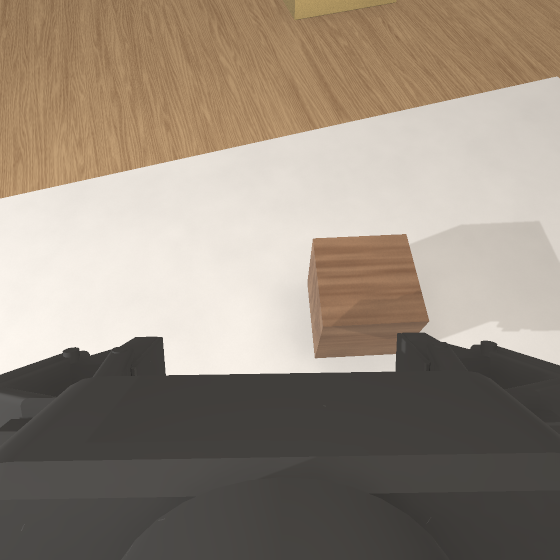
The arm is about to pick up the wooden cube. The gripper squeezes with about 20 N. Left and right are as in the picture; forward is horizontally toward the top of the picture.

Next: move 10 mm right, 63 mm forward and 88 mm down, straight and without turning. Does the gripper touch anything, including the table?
Yes

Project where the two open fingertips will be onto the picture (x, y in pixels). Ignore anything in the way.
[231, 307] and [360, 305]

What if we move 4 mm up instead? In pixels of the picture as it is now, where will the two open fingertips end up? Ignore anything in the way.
[161, 360] and [398, 356]

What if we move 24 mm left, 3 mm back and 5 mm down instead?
[103, 375] and [329, 371]

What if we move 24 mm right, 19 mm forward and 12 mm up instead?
[228, 304] and [461, 300]

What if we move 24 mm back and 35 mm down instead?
[179, 444] and [382, 441]

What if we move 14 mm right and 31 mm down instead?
[216, 384] and [408, 380]

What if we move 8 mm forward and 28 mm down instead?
[185, 365] and [376, 362]

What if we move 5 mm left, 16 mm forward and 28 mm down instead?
[177, 346] and [363, 343]

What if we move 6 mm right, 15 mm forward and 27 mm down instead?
[200, 348] and [388, 345]
